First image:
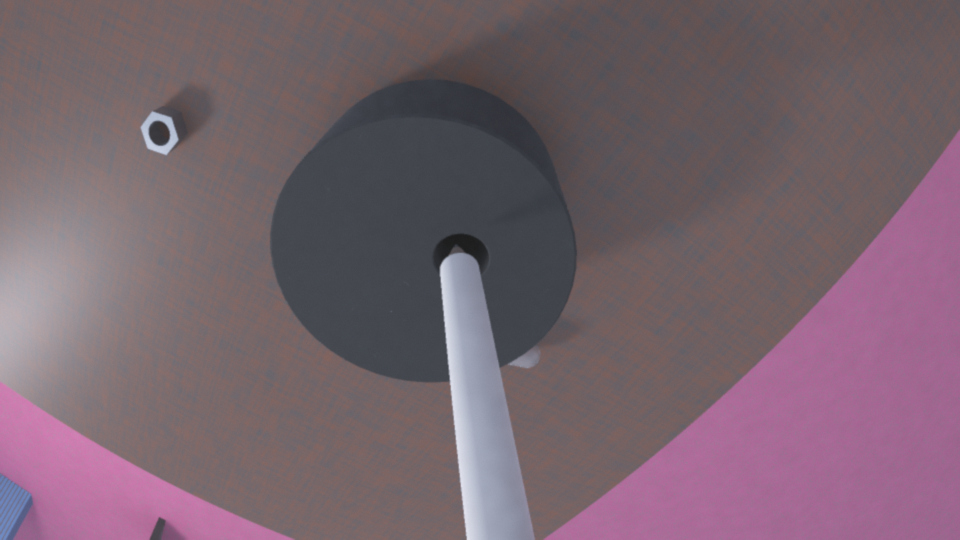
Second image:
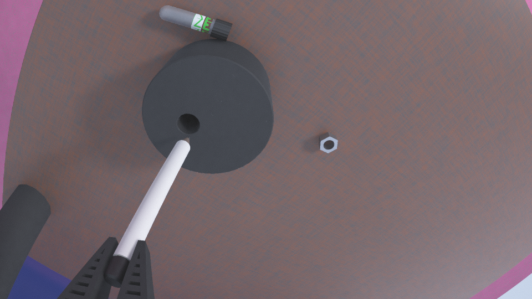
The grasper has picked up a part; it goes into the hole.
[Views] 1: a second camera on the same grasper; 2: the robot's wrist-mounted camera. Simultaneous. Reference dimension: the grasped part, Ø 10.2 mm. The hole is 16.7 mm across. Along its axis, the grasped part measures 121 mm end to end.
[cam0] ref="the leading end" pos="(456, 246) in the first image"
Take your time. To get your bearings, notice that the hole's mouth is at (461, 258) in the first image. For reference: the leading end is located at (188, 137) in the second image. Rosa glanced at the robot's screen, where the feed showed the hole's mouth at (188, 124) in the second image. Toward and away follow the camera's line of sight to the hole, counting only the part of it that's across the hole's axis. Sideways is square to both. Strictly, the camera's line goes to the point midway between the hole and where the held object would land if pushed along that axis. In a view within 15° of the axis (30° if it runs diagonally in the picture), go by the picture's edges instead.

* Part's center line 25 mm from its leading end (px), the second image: (177, 156)
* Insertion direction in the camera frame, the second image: [-0.04, -0.55, 0.83]
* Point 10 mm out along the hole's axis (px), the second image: (185, 131)
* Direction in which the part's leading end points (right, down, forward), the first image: [-0.11, -0.52, 0.85]
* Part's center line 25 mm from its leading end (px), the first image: (463, 295)
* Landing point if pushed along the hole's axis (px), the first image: (457, 237)
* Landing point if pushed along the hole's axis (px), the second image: (189, 133)
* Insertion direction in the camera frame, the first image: [0.00, -0.52, 0.86]
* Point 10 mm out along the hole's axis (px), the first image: (459, 276)
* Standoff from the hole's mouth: 5.5 mm
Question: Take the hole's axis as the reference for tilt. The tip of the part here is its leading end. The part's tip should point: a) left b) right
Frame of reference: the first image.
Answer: b
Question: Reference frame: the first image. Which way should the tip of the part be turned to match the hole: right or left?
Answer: Right
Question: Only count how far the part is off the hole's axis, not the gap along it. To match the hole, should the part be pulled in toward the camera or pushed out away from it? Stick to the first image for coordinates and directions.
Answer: Pushed out
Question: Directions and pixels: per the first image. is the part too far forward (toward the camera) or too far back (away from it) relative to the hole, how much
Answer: too far forward, 7.2 mm
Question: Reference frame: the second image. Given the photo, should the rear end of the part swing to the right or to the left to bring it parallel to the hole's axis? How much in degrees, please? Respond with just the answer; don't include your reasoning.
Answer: 6.4° right
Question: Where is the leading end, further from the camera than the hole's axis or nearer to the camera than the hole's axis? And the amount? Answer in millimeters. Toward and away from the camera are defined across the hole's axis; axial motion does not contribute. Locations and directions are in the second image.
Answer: 6.6 mm further
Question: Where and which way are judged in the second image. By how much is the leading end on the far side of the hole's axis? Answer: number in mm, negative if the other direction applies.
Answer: +6.6
